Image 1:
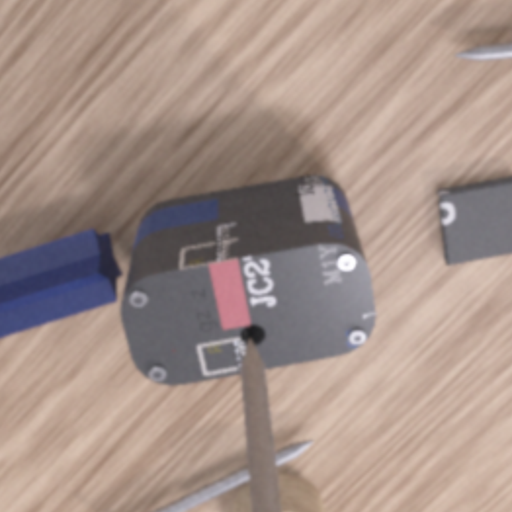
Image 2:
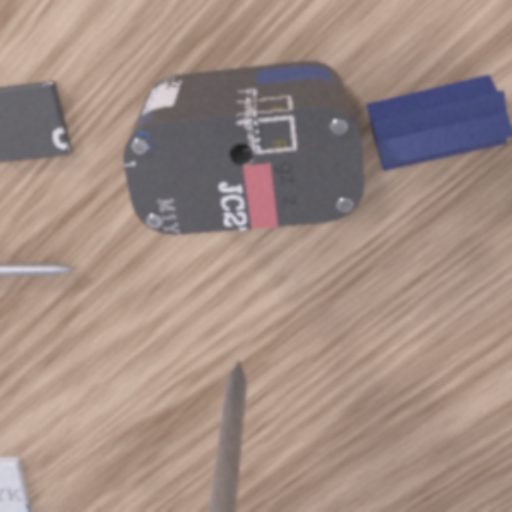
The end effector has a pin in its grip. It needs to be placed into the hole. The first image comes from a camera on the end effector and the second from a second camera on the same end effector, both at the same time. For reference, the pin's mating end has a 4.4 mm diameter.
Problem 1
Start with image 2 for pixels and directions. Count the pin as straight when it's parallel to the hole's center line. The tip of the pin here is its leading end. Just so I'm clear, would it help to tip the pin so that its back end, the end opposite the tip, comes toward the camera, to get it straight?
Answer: No

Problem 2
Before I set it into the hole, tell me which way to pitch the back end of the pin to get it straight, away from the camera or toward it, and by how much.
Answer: Away from the camera by 6°

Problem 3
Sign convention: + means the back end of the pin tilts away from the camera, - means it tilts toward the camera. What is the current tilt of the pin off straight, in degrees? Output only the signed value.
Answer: -6

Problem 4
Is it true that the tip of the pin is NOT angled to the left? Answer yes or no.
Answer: yes

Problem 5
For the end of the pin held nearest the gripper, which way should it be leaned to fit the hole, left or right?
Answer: right

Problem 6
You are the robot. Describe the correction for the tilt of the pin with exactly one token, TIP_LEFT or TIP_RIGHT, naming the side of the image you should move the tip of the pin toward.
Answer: TIP_LEFT

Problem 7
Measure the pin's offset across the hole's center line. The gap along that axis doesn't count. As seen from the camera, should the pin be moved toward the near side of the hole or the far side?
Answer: near

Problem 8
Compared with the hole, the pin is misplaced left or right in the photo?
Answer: Right

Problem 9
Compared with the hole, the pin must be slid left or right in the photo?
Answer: Left

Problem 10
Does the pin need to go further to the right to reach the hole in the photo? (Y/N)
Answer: N
